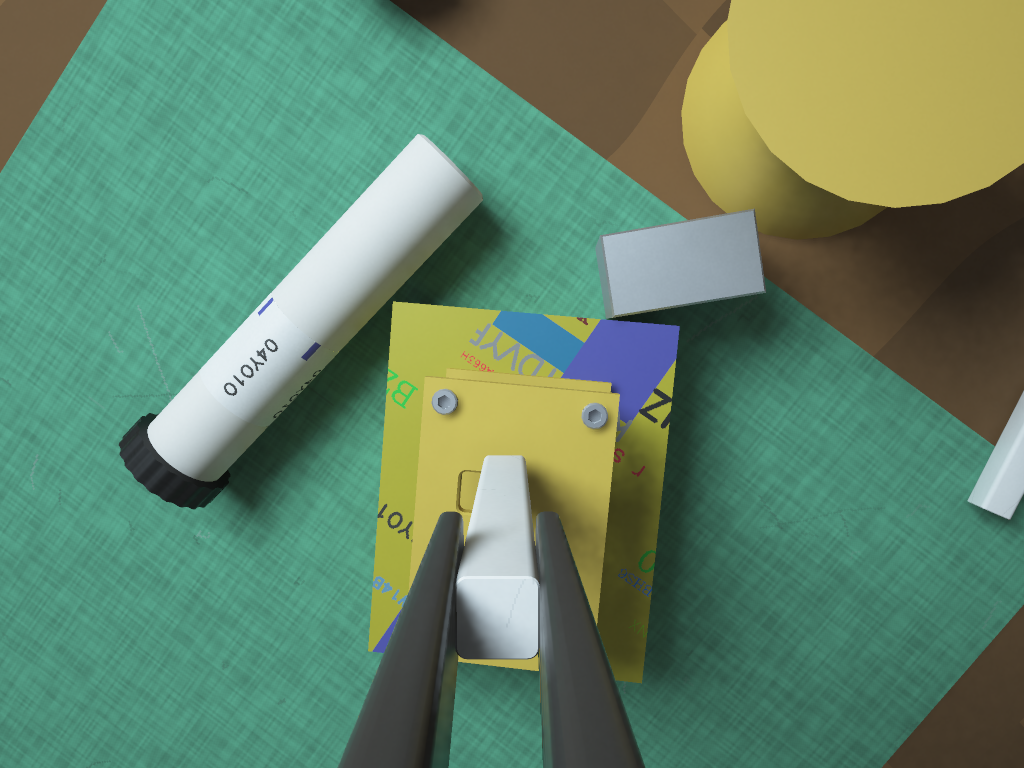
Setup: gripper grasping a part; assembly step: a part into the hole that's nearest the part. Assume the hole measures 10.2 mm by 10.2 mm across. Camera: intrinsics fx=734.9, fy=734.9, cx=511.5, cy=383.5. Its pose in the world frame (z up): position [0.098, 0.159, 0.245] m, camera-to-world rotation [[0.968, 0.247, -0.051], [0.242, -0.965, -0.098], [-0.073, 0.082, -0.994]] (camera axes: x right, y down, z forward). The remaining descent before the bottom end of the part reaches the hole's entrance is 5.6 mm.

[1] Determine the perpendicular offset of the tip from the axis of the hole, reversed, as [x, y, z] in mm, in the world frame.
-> [-5.1, -7.1, 0.0]

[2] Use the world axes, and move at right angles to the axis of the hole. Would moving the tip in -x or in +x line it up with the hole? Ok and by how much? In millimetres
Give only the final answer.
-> -x, 5 mm

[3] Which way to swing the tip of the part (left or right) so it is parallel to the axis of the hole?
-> Right

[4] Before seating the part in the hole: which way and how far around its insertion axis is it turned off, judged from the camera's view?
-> counterclockwise 5°

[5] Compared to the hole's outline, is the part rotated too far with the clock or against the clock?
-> against

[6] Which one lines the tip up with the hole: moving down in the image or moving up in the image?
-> Down

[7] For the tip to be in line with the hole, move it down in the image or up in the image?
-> Down

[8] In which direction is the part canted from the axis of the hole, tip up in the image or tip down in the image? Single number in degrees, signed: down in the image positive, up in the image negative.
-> 1

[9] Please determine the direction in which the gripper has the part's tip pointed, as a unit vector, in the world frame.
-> [-0.07, -0.04, -1.00]

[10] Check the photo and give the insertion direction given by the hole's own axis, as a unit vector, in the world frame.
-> [0.00, 0.00, -1.00]

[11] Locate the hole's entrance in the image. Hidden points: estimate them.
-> [479, 493]

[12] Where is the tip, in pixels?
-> [504, 475]

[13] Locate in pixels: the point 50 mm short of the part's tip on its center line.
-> [501, 532]

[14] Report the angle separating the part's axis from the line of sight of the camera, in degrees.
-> 11 degrees

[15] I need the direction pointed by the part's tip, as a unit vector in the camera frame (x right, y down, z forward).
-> [0.00, -0.06, 1.00]

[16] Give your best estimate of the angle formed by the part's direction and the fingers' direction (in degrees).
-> 18 degrees

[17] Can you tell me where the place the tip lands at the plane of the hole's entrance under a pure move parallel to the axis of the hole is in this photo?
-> [506, 471]

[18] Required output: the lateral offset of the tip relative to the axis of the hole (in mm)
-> 9 mm
